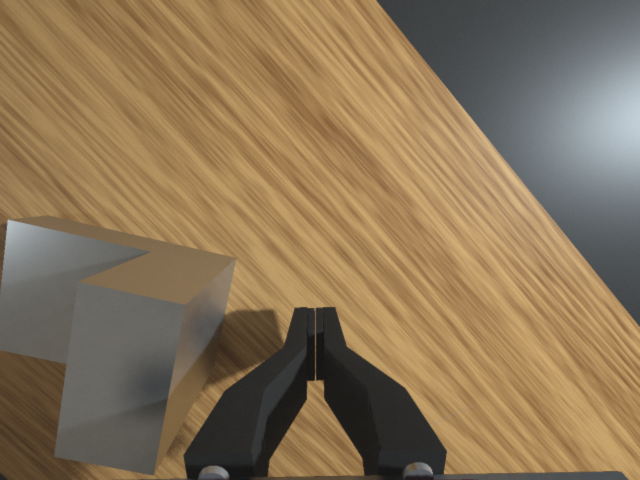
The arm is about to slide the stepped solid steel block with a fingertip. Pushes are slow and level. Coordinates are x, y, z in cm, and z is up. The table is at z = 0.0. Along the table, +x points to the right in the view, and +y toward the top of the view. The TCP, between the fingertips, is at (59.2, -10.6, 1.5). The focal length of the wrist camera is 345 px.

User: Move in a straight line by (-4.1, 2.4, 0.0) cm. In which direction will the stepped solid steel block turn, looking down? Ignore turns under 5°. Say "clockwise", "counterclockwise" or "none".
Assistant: counterclockwise

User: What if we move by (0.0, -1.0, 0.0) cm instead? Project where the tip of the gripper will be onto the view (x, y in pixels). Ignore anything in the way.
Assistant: (315, 357)

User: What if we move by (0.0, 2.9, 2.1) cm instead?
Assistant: (315, 263)
